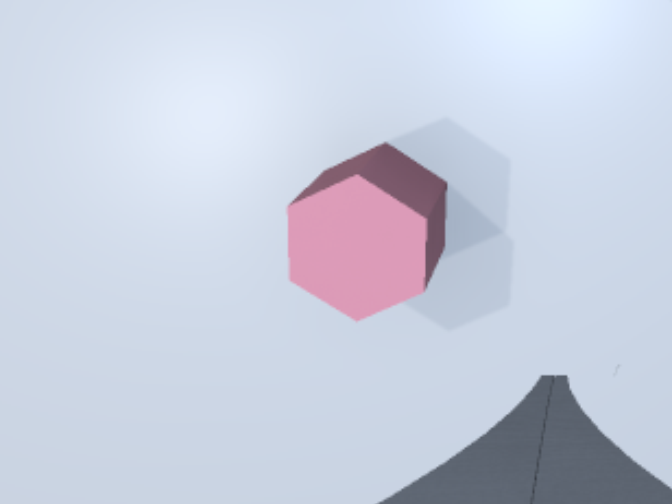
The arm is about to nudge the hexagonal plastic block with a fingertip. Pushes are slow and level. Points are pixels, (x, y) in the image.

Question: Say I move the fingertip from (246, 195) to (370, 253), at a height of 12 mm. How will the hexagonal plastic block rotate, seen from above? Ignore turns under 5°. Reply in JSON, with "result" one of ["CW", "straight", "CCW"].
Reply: {"result": "CCW"}
